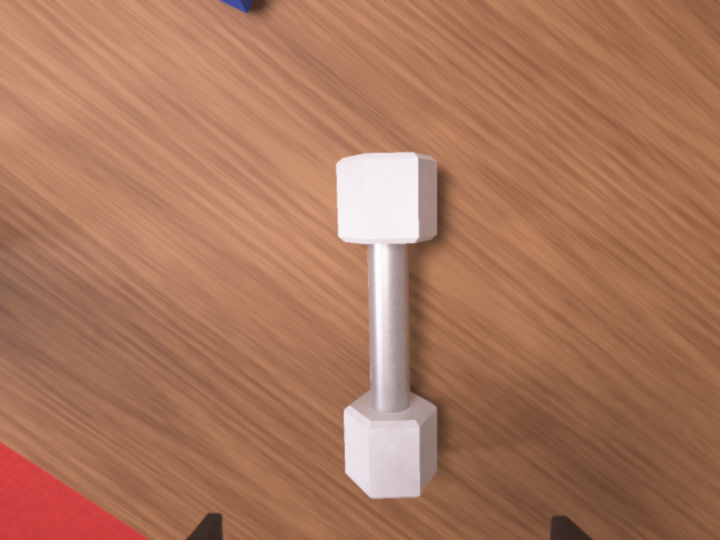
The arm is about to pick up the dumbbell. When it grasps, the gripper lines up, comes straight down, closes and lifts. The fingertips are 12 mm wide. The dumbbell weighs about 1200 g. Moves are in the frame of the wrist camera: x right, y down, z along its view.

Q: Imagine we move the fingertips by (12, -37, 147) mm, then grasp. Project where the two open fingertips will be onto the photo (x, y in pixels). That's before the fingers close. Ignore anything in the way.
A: (318, 324) and (465, 326)

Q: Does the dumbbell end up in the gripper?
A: No
